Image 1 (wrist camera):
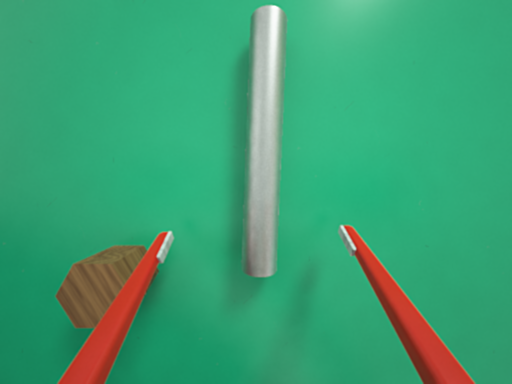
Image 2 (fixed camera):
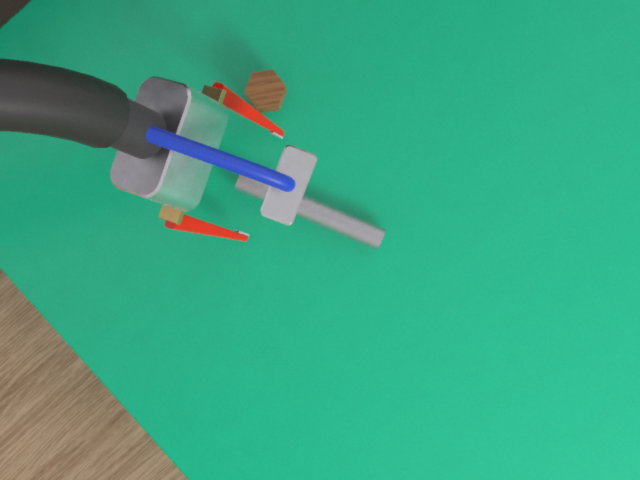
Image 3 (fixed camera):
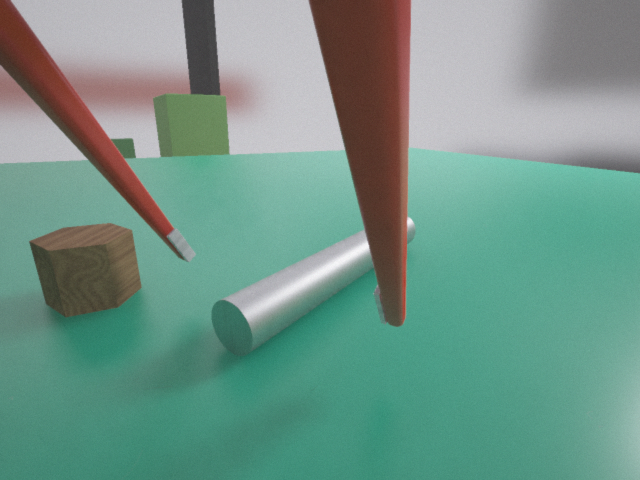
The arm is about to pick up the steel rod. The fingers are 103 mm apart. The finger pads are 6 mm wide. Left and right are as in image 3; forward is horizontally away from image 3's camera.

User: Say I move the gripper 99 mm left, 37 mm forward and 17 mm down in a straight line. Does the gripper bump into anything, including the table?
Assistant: Yes
